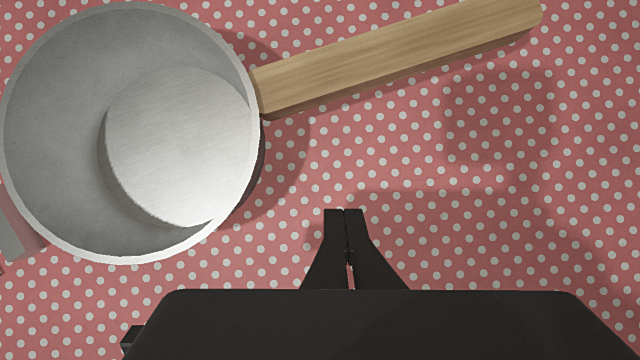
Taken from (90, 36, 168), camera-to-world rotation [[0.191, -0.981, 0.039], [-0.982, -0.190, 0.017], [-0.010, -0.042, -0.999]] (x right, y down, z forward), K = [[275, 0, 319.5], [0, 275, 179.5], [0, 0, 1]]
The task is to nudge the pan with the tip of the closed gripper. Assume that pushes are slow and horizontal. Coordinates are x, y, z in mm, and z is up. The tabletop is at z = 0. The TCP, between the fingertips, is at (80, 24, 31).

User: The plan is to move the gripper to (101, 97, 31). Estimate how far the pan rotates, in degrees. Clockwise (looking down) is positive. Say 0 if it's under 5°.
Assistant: 0

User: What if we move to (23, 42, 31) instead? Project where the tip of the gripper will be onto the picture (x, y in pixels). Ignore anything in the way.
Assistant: (283, 322)

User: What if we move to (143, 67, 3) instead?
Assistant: (289, 95)

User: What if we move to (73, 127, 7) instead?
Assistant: (165, 189)

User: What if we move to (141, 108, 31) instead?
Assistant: (202, 66)

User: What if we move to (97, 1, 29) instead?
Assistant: (393, 189)

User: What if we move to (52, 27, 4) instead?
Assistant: (325, 256)
